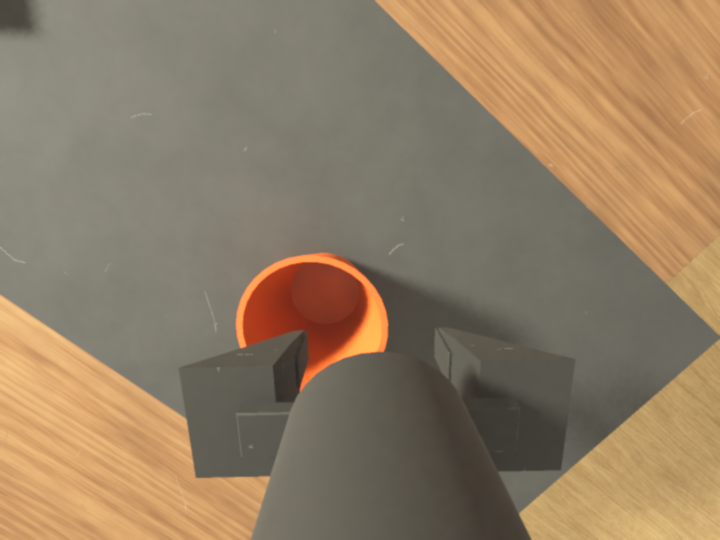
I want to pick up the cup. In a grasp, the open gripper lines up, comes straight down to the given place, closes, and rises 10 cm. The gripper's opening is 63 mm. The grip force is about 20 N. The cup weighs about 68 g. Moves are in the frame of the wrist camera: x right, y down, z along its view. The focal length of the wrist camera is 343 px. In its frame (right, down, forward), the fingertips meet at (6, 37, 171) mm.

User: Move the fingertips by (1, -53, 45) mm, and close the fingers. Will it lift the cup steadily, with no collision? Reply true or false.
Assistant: false

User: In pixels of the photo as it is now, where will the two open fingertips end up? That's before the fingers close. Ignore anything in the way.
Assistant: (320, 244) and (421, 242)

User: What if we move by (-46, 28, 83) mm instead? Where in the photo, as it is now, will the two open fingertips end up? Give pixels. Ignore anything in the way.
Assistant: (262, 358) and (347, 356)
